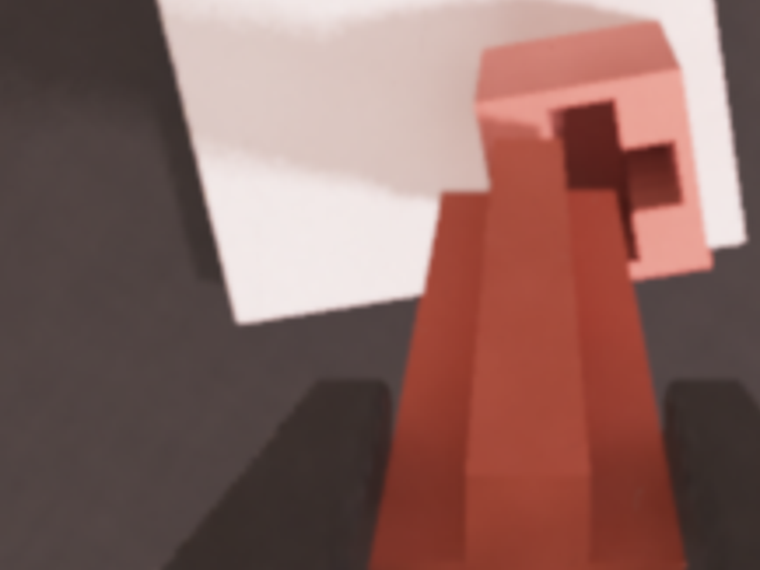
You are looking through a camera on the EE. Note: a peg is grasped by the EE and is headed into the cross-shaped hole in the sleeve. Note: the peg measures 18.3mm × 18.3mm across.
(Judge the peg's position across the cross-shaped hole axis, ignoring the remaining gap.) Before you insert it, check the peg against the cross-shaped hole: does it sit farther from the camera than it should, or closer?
Farther

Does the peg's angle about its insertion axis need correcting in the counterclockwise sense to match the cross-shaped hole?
Yes.

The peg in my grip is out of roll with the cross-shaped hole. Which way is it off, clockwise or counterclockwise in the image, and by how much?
Clockwise, by 10°.

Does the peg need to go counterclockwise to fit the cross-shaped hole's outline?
Yes

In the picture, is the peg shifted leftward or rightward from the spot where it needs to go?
It's shifted leftward.

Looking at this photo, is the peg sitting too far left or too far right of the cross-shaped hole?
It's sitting too far left.

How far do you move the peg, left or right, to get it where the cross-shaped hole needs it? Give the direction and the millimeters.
7 mm right
